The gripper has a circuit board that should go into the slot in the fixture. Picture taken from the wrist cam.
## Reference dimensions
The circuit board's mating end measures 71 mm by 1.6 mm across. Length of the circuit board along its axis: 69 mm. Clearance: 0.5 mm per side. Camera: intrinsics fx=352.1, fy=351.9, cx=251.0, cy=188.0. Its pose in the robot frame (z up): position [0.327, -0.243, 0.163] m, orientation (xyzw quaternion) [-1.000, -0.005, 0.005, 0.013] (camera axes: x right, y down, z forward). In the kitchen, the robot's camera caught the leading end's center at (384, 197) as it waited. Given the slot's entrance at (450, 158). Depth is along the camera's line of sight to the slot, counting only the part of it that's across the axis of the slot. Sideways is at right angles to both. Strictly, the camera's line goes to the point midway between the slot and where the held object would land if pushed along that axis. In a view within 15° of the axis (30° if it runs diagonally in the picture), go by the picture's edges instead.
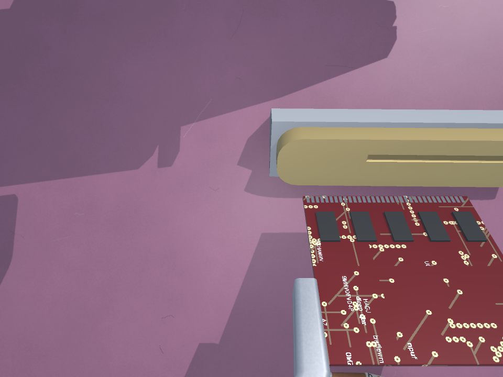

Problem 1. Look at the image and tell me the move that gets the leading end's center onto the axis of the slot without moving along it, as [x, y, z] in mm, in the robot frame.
[30.2, 6.9, 7.1]
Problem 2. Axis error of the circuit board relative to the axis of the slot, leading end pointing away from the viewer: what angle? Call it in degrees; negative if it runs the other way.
-1
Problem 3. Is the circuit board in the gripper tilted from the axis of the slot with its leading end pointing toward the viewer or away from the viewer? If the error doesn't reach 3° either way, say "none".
none
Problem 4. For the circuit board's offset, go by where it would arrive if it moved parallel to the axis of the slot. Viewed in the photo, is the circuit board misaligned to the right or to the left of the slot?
Left
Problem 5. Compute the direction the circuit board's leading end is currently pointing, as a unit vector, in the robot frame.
[-0.01, 0.72, -0.70]
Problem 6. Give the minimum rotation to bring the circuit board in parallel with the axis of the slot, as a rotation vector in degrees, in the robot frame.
[0, -1, -1]
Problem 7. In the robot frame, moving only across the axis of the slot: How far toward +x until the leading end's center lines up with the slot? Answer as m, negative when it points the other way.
0.0302
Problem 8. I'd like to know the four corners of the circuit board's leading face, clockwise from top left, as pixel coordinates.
(306, 195), (463, 195), (461, 198), (305, 198)
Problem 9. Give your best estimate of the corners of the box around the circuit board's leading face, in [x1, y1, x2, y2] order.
[305, 195, 463, 198]
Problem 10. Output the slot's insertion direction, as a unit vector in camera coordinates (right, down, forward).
[0.01, -0.70, 0.72]
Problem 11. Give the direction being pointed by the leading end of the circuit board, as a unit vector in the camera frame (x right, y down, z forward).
[0.00, -0.70, 0.71]
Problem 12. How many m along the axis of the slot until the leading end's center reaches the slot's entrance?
0.0144 m
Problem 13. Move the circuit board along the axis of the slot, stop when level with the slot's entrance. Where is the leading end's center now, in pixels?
(376, 174)
